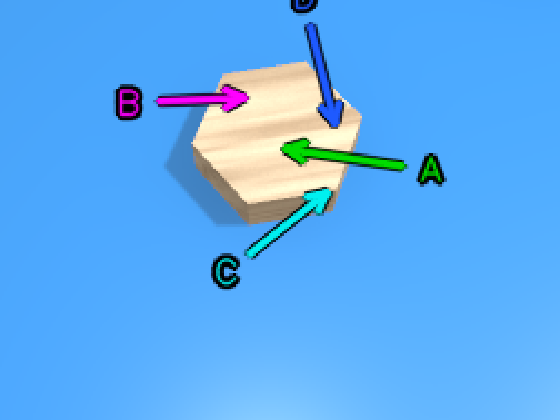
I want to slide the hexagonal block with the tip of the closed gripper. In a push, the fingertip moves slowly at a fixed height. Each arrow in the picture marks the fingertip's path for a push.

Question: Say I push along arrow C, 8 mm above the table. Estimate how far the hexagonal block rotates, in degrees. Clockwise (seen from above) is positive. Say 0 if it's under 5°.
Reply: -36
